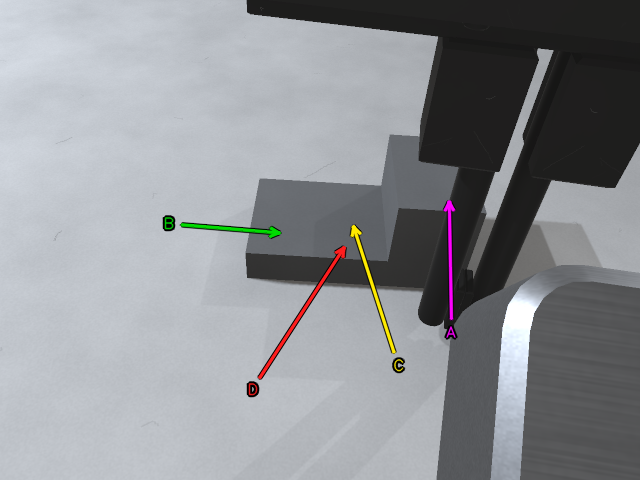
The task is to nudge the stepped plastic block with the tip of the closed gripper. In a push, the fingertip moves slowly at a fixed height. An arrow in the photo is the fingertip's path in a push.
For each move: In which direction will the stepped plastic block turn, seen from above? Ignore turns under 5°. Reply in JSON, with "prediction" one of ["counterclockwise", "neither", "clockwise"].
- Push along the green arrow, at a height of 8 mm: {"prediction": "neither"}
